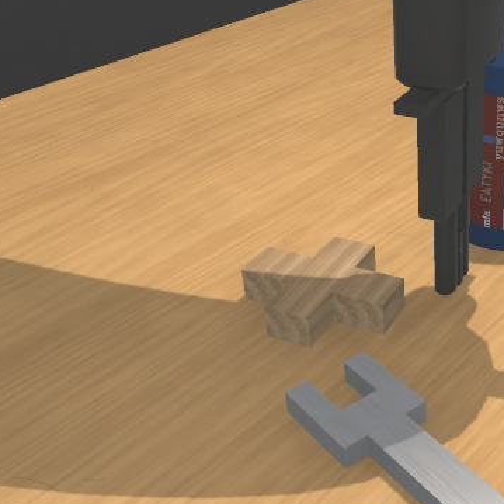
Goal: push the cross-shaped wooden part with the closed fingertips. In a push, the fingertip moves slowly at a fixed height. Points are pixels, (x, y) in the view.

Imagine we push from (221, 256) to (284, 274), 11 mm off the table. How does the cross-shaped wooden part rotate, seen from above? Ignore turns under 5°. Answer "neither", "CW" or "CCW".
neither
